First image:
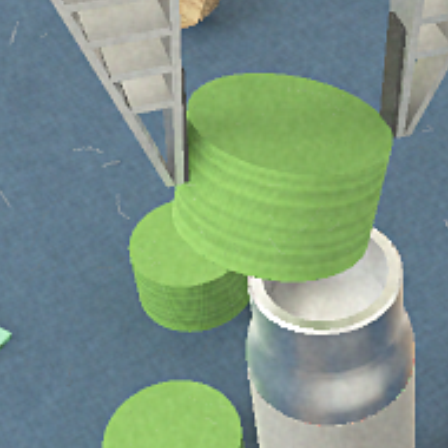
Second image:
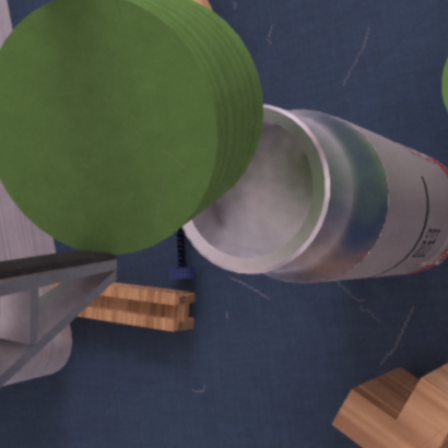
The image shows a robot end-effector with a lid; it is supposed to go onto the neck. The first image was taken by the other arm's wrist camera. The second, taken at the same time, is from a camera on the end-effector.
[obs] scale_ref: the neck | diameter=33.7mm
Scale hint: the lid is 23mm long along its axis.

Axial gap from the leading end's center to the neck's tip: 25.7 mm
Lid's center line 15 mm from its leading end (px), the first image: (283, 157)
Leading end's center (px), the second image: (155, 106)
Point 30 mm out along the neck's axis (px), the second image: (165, 174)
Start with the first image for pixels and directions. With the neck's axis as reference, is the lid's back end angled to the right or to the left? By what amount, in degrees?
14° right
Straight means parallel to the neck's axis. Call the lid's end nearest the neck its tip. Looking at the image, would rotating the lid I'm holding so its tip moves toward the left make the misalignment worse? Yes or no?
Yes
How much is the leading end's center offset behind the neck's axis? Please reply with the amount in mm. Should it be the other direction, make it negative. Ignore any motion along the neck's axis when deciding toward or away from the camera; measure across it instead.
-8.9
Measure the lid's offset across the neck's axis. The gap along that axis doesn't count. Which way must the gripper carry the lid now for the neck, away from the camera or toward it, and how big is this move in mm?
Away from the camera, 8.9 mm.
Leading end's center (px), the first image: (271, 223)
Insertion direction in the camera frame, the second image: [0.56, 0.11, 0.82]
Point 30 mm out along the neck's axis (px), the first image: (317, 171)
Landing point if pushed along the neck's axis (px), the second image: (223, 126)
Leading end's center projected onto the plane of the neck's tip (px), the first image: (280, 307)
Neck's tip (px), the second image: (245, 187)
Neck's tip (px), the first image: (325, 270)
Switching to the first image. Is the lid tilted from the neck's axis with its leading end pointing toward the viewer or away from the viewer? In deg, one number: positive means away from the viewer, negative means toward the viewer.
-13
